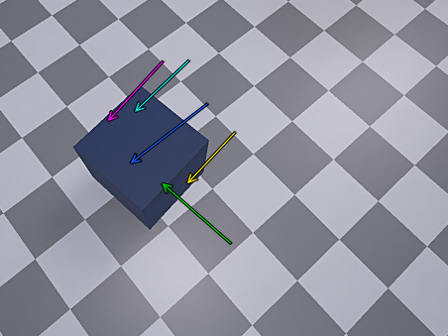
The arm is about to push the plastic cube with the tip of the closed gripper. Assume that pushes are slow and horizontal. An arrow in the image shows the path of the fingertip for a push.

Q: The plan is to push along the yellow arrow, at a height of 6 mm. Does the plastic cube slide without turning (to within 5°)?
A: No.
